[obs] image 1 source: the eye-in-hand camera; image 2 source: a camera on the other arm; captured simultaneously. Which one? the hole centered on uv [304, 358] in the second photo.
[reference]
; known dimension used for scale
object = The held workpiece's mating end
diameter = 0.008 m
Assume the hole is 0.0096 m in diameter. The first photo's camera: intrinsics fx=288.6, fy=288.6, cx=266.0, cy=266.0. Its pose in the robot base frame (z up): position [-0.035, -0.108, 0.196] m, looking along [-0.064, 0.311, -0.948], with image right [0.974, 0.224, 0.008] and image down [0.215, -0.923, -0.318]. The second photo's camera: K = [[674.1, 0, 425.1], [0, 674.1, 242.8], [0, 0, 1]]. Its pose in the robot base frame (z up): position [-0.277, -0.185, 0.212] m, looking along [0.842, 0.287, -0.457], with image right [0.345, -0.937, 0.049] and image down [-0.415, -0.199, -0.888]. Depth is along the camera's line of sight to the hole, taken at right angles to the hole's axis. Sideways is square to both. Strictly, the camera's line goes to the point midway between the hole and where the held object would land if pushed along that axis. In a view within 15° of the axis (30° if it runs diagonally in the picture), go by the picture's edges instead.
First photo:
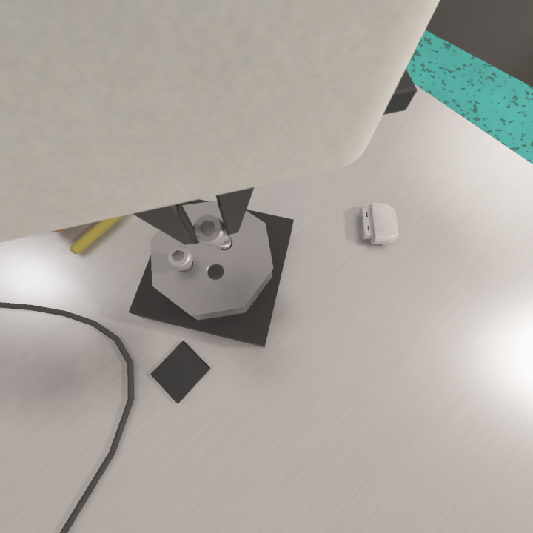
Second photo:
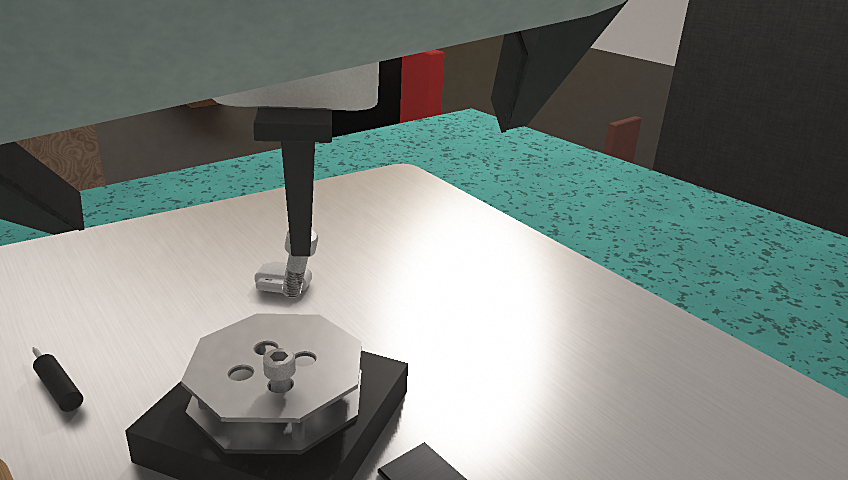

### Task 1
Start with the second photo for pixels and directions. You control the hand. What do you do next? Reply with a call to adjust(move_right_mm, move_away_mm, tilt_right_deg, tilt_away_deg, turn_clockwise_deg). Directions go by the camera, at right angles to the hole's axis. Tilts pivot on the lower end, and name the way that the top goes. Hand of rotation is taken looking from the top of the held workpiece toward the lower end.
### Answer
adjust(4.1, -9.9, -11, 8, 0)
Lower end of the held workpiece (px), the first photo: [223, 241]
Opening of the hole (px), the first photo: [215, 271]
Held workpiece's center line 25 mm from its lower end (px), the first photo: [210, 231]
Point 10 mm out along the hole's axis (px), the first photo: [212, 265]
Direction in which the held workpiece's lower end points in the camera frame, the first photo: [0.07, 0.09, 0.99]
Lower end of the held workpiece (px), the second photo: [291, 292]
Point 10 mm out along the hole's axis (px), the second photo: [303, 339]
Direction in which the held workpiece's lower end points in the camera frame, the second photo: [-0.26, 0.80, 0.53]
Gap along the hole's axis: 27.2 mm
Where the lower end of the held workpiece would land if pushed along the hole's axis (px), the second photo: [293, 345]
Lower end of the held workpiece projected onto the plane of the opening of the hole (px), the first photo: [229, 260]
